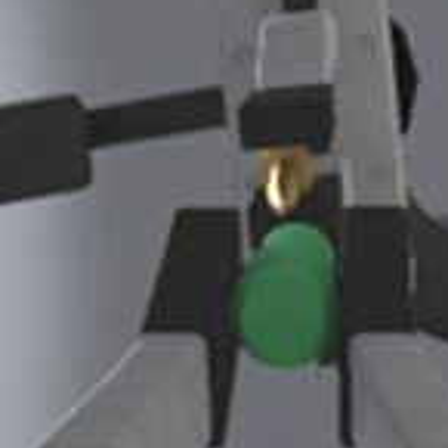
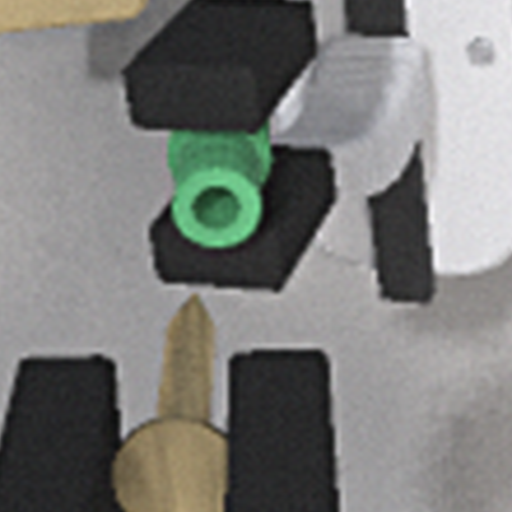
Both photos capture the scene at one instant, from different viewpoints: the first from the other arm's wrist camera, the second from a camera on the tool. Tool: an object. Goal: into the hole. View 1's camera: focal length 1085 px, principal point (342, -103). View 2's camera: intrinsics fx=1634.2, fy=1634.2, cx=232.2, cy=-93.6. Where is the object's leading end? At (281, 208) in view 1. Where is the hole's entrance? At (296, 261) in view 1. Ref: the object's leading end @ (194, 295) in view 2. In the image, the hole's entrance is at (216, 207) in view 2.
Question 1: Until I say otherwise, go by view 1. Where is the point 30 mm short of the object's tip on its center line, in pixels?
(285, 172)
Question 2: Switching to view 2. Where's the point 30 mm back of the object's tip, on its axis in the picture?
(179, 459)
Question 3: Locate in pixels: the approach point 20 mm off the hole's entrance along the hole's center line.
(212, 293)
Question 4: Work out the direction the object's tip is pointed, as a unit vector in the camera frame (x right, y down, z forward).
[0.02, -0.26, 0.97]
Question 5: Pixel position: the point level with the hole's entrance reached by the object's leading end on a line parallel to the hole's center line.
(203, 177)
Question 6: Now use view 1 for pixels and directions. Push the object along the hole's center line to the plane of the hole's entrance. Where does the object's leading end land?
(266, 253)
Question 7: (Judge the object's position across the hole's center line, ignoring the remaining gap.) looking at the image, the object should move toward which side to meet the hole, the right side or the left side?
the right side
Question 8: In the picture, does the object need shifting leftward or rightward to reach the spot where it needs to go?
It needs shifting rightward.
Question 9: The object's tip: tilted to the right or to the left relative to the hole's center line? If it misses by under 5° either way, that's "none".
none
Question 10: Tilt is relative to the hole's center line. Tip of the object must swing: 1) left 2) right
1
